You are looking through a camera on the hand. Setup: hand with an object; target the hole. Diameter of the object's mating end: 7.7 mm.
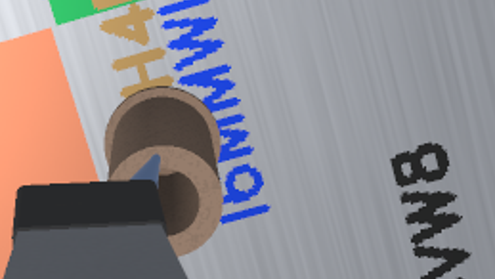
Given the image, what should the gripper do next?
Tilt the object's tail end 5.6° right and 3.3° away from the camera, pivoting on its tip. Shift the object 11.4 mm away from the camera. Then push it straight in.
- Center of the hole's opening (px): (163, 202)
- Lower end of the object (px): (156, 158)
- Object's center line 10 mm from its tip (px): (150, 170)
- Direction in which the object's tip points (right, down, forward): [0.15, -0.19, 0.97]
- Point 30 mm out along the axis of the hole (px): (165, 256)
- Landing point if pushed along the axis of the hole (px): (156, 145)
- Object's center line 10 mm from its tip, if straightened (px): (156, 173)
